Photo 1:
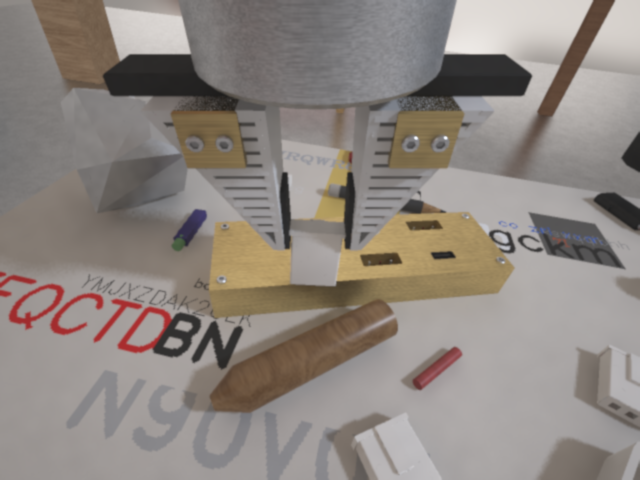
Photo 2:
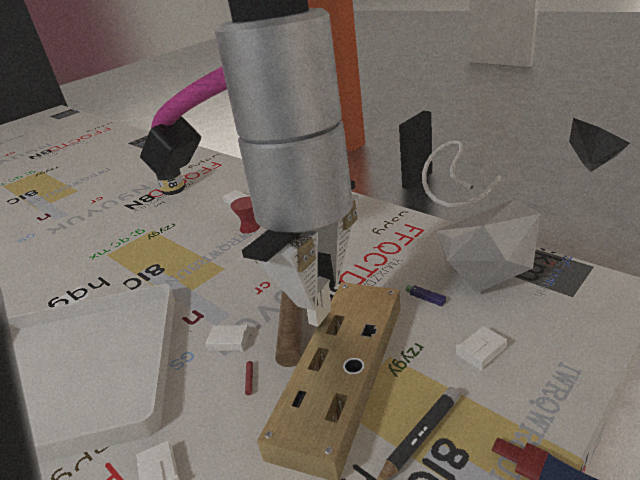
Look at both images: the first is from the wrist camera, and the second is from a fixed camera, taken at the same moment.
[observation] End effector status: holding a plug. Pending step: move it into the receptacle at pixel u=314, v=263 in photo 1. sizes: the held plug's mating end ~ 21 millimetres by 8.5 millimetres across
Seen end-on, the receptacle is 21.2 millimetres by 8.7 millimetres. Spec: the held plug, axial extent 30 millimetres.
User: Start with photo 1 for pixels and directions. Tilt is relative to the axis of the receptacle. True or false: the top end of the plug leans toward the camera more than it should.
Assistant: False
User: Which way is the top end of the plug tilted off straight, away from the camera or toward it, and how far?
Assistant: Away from the camera, 3 degrees
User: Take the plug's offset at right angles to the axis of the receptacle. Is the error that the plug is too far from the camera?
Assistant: No
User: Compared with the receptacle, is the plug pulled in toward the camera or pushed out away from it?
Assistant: Pulled in
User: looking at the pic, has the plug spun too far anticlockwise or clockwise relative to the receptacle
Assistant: clockwise
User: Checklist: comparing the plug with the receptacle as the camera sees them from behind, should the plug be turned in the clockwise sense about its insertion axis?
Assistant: No
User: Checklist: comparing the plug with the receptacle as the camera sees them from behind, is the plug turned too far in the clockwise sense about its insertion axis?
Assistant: Yes
